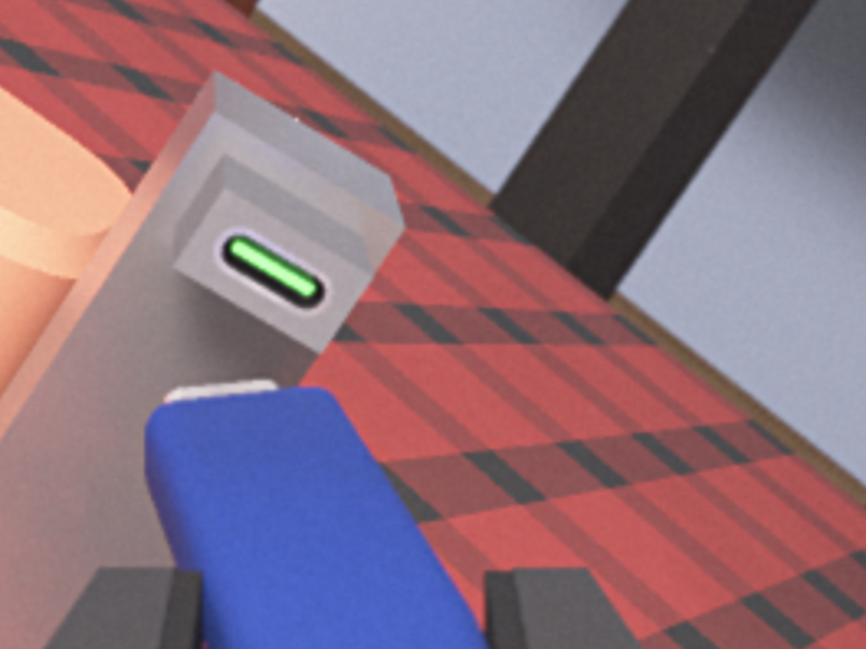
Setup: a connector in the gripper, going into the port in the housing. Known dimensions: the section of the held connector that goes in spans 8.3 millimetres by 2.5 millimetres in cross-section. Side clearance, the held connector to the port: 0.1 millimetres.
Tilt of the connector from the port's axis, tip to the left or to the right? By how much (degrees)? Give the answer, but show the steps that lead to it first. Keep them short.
Tip at (221,399)
30 mm back along its center line: (327,612)
If it were straight, that would be at (223,621)
The difference has a component of 103.7 px to the right
At about 18.39 px/mm, that's 103.7 / 18.39 = 5.6 mm
Its tail end leans asin(5.6 / 30) = 11° that way, so its tip points to the left
=> 11 deg left
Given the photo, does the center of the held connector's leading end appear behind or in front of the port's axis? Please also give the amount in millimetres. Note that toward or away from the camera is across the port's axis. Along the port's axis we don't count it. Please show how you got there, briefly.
Tip at (221,399), port at (273,271)
Gap along the axis ≈ 6.8 mm
Pushed straight in, it lands at (221,362)
Its miss has a component of 87.1 px away from the viewer
Scale that way ≈ 13.03 px/mm
Offset = 87.1 / 13.03 = 6.7 mm
=> 6.7 mm behind
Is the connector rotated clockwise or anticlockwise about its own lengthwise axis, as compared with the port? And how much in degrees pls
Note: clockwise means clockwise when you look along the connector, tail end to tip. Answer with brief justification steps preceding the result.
Across its tip, its midline runs from (163,405) to (279,393)
Matched to the port, that would run from (172,374) to (270,424)
So it's rolled about 33° anticlockwise
=> 33 deg anticlockwise
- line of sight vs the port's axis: 20 deg
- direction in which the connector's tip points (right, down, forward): [-0.25, -0.19, 0.95]
